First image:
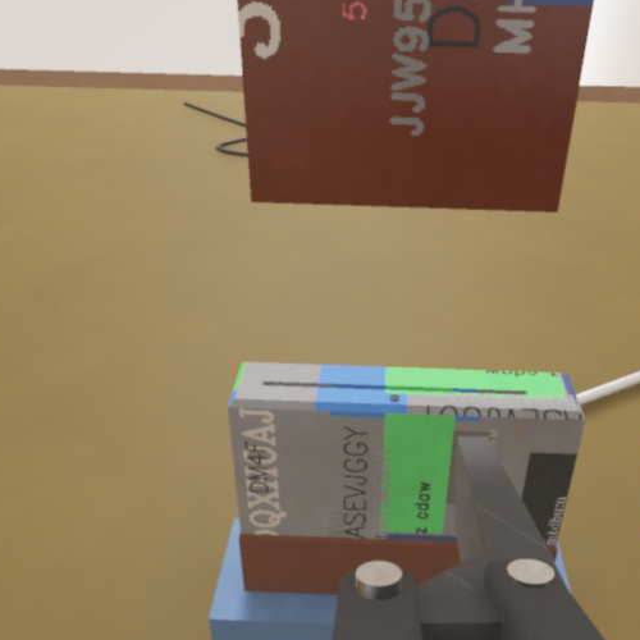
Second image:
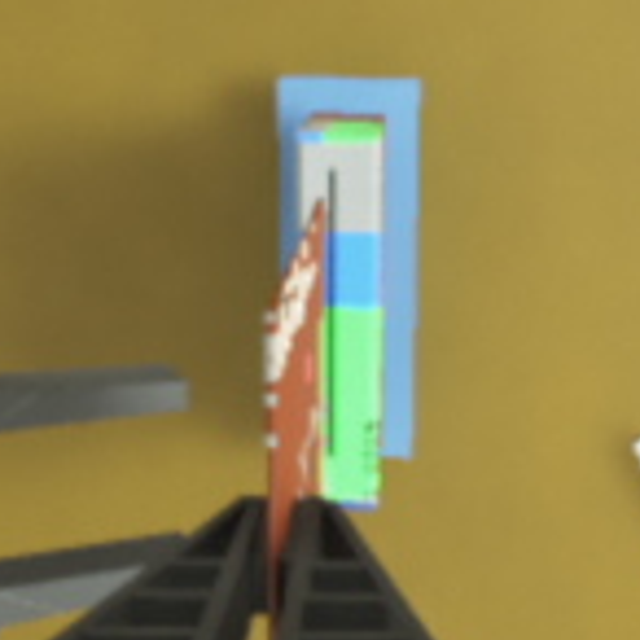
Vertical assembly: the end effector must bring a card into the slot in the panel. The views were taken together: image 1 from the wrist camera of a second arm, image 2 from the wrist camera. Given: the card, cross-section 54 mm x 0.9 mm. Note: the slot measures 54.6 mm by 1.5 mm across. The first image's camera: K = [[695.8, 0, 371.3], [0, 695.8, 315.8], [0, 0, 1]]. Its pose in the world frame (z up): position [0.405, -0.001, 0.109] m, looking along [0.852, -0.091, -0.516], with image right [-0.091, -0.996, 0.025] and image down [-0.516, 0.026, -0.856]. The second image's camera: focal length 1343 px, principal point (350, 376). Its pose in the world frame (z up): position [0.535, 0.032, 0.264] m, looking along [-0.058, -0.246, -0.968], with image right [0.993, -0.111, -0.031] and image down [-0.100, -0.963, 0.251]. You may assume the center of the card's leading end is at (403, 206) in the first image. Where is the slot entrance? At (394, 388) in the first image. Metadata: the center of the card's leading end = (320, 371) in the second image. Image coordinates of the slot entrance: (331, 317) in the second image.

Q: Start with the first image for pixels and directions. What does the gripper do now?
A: It's lined up and straight, so guide it straight in.
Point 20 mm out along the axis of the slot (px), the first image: (398, 303)
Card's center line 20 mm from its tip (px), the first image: (409, 91)
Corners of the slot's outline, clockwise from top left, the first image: (266, 381), (522, 390), (523, 394), (265, 385)
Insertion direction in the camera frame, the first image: [-0.02, 0.86, 0.52]
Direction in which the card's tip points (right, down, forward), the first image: [-0.02, 0.86, 0.52]
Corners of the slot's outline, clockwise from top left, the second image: (327, 173), (336, 173), (334, 454), (326, 454)
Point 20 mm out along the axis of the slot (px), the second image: (326, 342)
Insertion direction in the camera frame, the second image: [0.03, -0.25, 0.97]
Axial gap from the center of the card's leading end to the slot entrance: 39.7 mm
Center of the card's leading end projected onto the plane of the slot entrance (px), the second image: (331, 317)
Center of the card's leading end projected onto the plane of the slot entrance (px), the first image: (394, 387)
